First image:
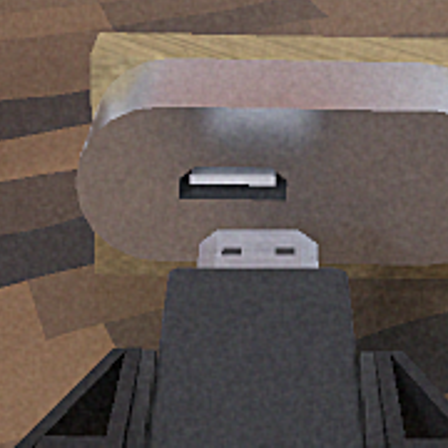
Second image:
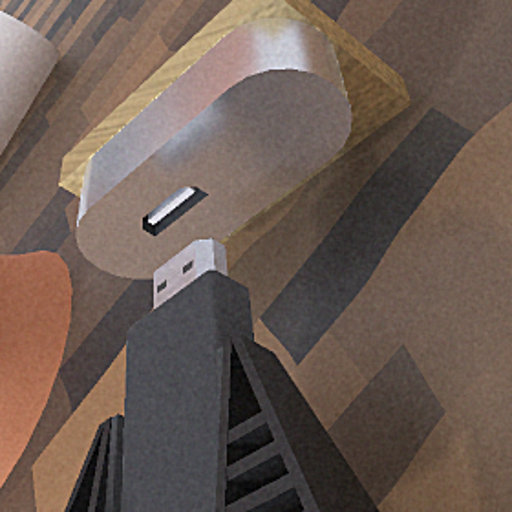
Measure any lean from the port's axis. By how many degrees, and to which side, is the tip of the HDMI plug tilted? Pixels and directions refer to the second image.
2° to the left
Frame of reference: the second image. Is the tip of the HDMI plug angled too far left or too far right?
Too far left
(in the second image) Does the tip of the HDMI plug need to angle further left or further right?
Further right
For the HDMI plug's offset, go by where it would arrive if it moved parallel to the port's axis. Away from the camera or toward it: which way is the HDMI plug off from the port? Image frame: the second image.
toward
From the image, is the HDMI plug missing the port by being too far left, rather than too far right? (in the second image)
No
